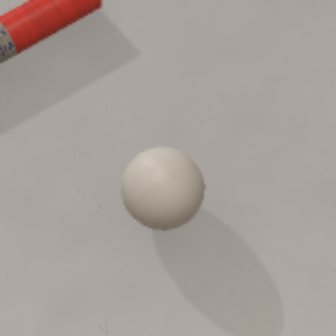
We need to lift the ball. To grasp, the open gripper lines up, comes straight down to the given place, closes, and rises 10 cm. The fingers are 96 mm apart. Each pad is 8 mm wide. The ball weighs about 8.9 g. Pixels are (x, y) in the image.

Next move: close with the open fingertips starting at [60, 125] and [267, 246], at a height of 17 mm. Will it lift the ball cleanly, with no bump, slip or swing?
Yes
